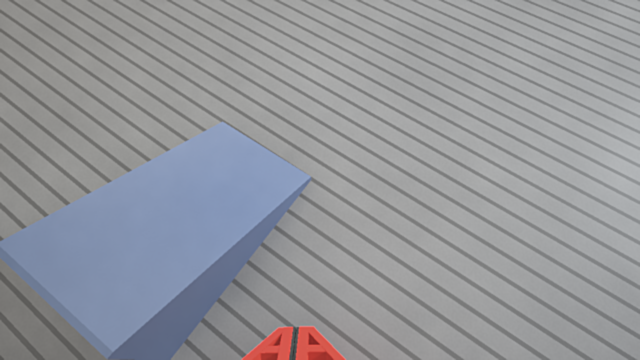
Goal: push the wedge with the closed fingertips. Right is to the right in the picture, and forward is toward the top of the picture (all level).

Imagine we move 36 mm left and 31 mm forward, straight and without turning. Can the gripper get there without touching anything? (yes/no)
no

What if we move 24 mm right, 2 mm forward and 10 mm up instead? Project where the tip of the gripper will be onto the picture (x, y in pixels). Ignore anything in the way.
(375, 331)
